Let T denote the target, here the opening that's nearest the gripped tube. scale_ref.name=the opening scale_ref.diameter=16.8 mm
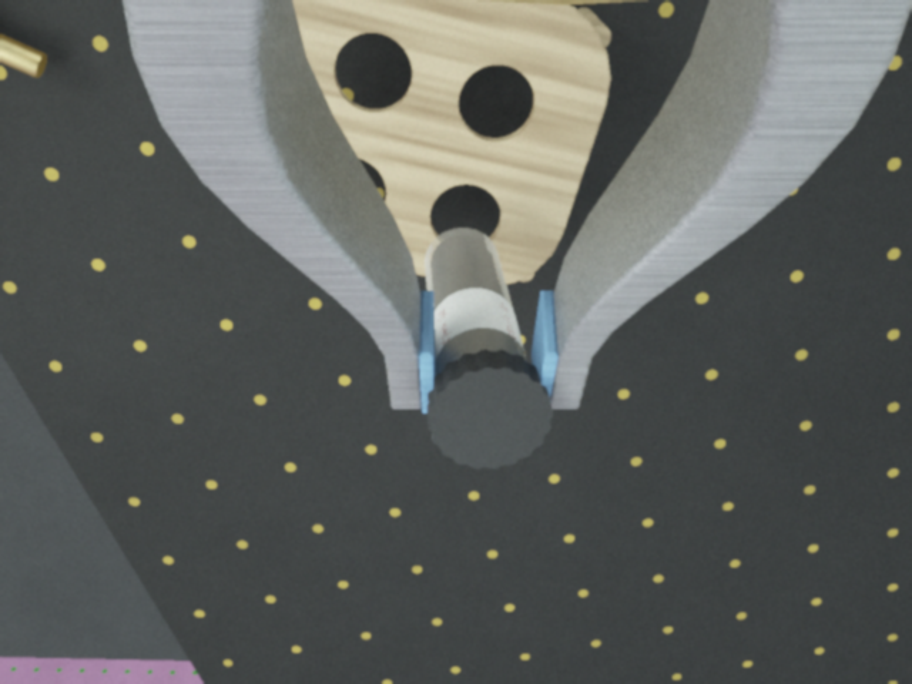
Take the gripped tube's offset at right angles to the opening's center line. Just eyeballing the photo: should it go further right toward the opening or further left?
It should go further right.

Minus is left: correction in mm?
1.6 mm

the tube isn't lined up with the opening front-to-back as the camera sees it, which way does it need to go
forward, toward the camera

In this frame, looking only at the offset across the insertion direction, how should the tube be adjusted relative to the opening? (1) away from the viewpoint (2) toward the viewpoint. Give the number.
2

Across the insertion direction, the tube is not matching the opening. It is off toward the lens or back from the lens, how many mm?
Back from the lens, 2.4 mm.

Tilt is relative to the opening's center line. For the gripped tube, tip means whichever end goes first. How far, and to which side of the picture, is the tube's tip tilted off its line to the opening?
3° to the left

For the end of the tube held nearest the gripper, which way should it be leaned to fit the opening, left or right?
left
